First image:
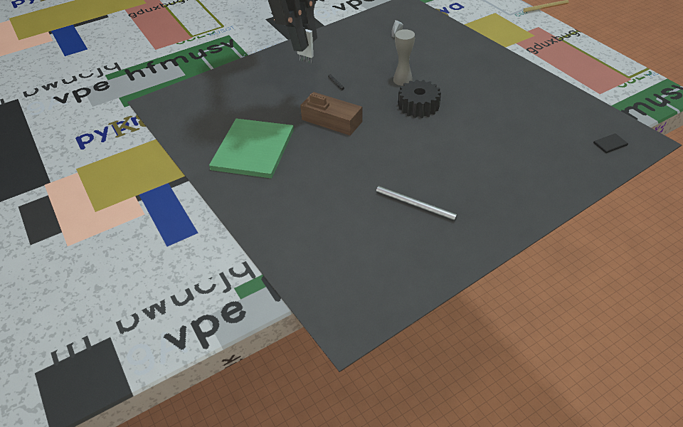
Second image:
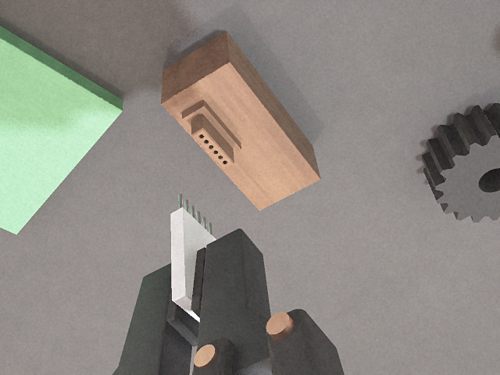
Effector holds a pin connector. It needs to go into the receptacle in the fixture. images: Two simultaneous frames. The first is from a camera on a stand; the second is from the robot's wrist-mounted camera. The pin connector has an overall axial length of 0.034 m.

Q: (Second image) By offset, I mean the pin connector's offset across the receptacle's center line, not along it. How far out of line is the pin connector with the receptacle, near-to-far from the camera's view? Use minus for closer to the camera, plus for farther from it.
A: -9.6 mm
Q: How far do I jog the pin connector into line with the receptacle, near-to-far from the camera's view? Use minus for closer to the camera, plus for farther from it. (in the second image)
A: +9.6 mm
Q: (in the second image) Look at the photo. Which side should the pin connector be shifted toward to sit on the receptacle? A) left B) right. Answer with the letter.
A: B
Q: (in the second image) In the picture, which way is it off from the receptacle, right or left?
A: left
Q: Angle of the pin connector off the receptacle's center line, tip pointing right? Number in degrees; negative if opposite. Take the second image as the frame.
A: -1
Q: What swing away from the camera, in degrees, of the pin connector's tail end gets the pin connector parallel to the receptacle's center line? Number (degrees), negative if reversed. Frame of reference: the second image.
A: +1
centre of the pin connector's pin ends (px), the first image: [305, 61]
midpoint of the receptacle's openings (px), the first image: [317, 96]
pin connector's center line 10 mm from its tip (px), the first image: [305, 52]
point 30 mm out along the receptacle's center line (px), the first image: [315, 70]
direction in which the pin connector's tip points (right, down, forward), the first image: [0.03, 0.72, 0.69]
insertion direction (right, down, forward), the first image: [0.04, 0.70, 0.71]
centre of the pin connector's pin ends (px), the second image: [195, 209]
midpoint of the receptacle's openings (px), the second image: [213, 149]
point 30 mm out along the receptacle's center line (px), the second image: [217, 218]
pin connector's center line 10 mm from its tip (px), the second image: [197, 237]
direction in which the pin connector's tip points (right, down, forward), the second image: [-0.10, -0.65, 0.75]
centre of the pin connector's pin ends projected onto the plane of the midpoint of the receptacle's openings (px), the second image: [193, 125]
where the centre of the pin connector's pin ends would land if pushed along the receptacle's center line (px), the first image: [308, 92]
